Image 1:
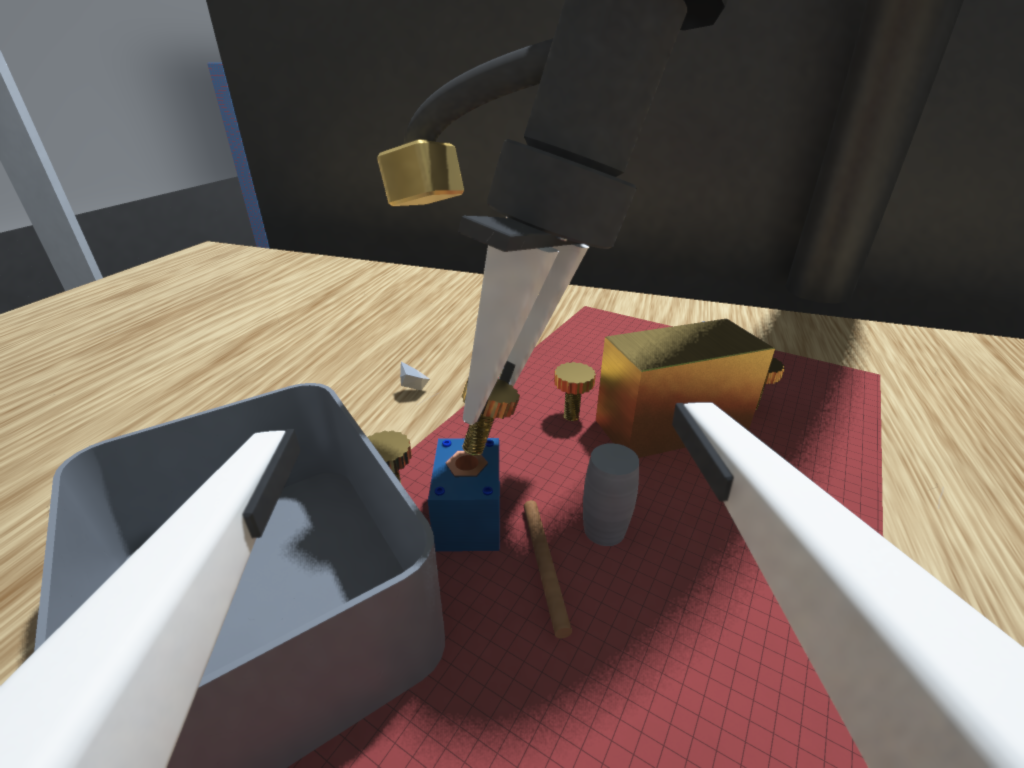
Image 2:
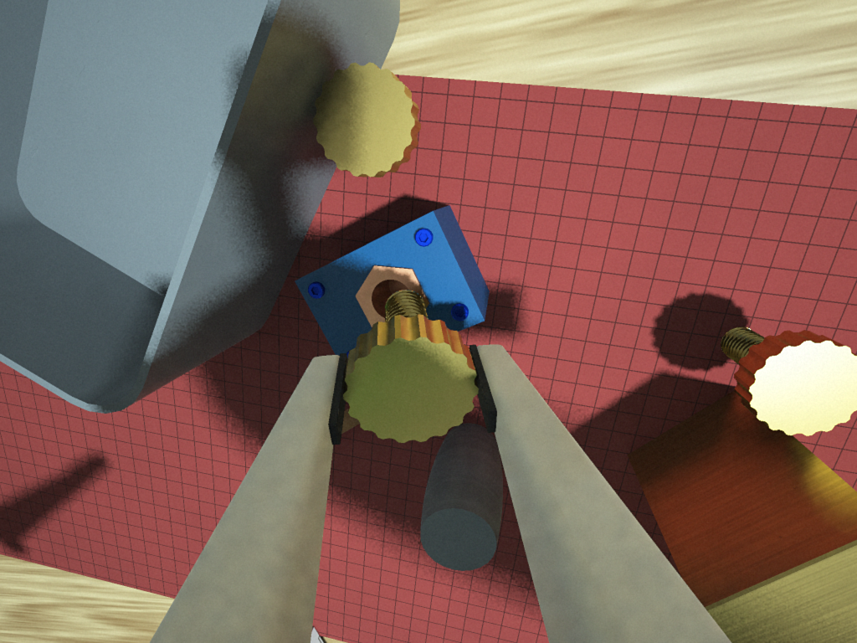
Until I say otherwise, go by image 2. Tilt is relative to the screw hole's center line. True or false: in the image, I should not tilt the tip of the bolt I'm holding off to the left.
True
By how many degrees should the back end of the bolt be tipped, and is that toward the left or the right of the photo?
14°, toward the left.
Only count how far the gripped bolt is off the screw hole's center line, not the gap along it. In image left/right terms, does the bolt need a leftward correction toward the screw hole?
Yes
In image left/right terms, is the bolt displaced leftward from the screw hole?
No
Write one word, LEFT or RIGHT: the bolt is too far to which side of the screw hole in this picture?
RIGHT
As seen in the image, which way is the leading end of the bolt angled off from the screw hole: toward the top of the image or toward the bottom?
top
